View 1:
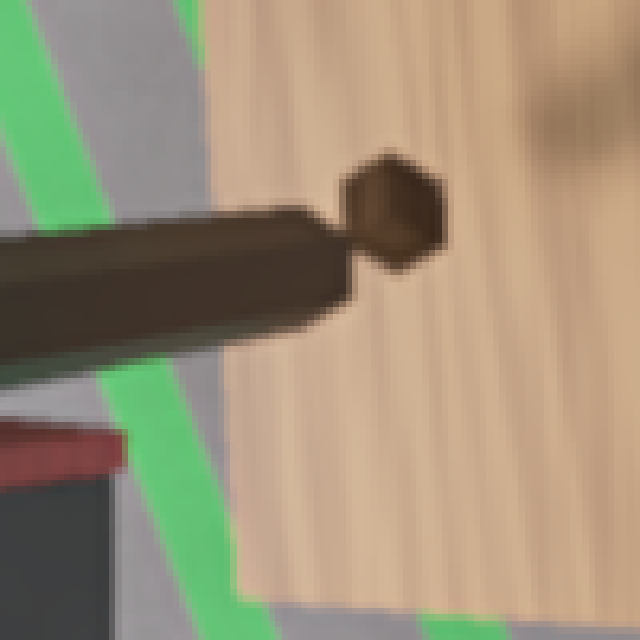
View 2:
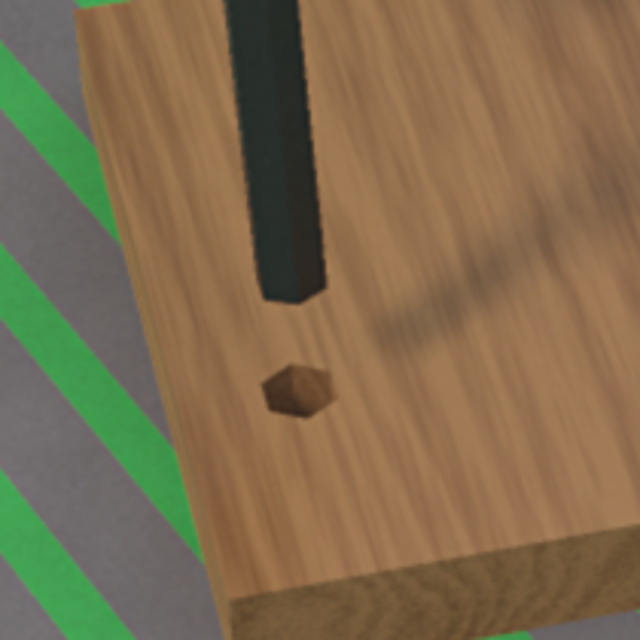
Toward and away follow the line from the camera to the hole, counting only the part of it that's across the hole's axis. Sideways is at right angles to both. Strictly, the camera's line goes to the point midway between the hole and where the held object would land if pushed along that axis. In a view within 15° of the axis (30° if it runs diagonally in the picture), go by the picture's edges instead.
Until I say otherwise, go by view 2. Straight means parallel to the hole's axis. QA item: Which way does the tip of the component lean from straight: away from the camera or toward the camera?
The tip leans 8.6° toward the camera.
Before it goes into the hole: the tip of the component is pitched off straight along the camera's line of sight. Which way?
Toward the lens
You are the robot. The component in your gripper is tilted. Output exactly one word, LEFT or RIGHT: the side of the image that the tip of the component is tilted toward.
RIGHT
